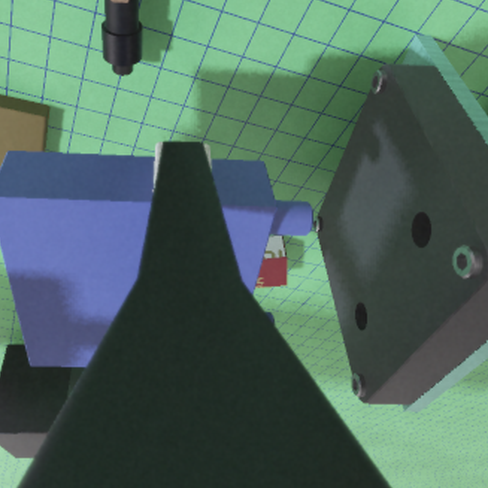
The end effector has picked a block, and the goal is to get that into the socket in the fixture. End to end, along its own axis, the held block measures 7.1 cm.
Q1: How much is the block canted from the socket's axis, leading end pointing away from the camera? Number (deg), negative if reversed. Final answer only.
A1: 2

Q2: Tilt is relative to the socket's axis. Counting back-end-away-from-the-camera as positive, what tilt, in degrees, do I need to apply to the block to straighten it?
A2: 2 degrees

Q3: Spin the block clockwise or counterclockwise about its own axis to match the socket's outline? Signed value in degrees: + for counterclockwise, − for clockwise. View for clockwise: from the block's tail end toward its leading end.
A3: -7

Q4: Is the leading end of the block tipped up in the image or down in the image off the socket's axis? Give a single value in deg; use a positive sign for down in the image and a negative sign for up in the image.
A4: 0

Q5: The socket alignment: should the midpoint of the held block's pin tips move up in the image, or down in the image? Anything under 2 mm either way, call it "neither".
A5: neither

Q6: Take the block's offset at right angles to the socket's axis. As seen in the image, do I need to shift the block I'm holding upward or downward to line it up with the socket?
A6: upward

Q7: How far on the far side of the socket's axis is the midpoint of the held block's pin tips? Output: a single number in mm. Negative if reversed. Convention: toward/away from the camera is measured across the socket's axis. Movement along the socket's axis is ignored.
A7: -4.7

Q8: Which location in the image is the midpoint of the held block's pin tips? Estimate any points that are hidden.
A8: (288, 278)

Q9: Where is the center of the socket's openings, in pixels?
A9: (387, 278)

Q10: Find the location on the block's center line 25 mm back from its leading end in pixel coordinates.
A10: (195, 275)

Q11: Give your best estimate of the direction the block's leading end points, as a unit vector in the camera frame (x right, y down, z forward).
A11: [1.00, 0.03, 0.06]

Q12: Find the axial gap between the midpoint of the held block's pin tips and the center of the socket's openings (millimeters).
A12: 29.4

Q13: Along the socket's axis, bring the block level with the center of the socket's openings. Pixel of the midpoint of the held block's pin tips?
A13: (395, 281)
